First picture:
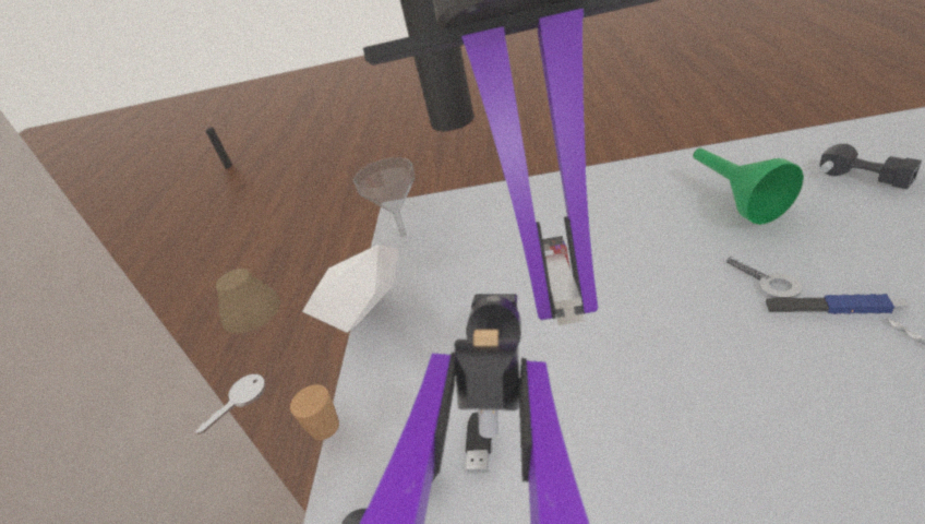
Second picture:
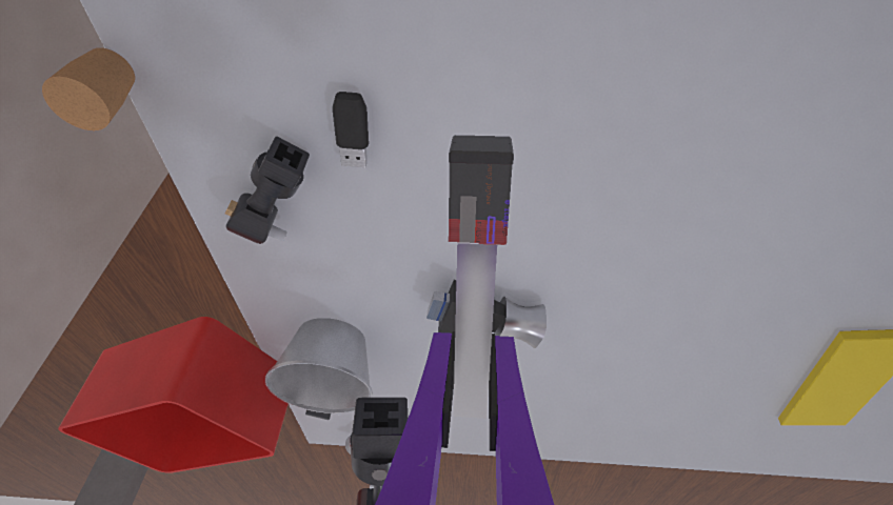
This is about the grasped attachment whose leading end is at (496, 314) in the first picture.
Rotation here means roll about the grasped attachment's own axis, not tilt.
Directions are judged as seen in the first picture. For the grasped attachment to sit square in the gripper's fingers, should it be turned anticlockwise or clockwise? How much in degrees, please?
5.4° clockwise
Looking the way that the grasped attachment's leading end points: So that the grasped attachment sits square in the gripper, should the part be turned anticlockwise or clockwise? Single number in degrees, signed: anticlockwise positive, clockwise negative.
-5.4
